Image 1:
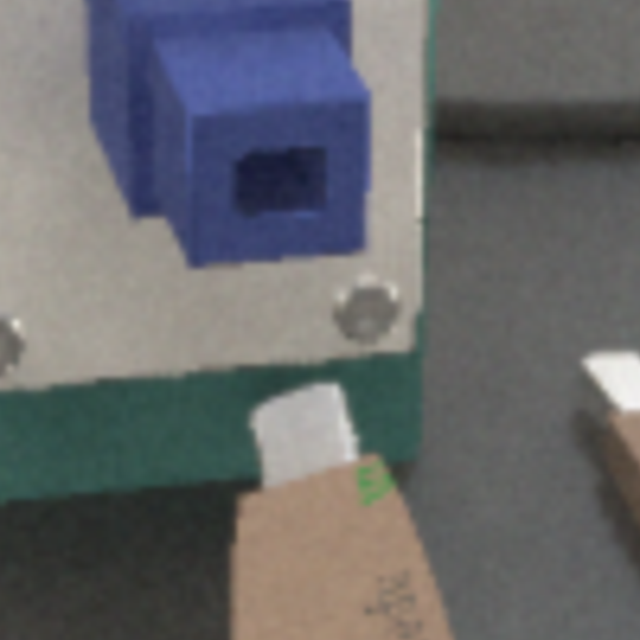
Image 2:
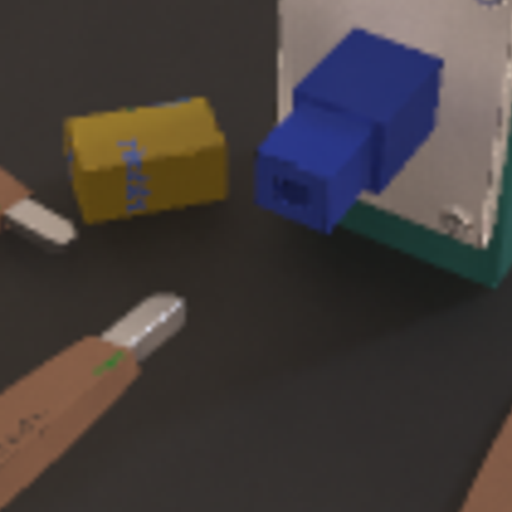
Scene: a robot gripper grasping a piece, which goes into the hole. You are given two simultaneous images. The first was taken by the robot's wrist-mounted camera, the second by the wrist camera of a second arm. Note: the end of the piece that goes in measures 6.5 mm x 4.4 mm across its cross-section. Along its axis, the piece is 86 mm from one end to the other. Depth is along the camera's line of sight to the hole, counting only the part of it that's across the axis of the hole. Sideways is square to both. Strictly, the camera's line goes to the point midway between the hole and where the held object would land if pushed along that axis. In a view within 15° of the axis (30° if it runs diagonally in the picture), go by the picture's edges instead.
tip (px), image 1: (299, 407)
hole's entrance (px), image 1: (280, 184)
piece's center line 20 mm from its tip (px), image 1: (324, 536)
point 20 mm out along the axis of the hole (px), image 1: (336, 285)
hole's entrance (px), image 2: (291, 192)
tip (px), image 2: (177, 302)
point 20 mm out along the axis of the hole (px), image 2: (230, 259)
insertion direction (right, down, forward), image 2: [0.51, -0.53, 0.68]
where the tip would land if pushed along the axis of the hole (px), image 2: (266, 204)
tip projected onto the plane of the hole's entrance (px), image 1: (222, 251)
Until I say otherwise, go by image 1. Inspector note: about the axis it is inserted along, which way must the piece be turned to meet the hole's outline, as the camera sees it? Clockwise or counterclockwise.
clockwise
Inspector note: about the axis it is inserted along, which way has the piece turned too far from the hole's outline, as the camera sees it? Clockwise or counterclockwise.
counterclockwise
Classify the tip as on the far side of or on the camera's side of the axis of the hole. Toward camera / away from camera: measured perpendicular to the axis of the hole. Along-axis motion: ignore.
far side
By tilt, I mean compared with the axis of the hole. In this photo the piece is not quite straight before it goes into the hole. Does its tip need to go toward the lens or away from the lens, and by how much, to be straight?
Toward the lens, 3.7°
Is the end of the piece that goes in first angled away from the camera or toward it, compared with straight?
away
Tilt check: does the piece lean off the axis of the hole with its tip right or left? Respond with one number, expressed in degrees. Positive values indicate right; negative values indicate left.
6.4
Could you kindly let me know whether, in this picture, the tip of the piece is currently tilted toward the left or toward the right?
The tip is tilted toward the right.
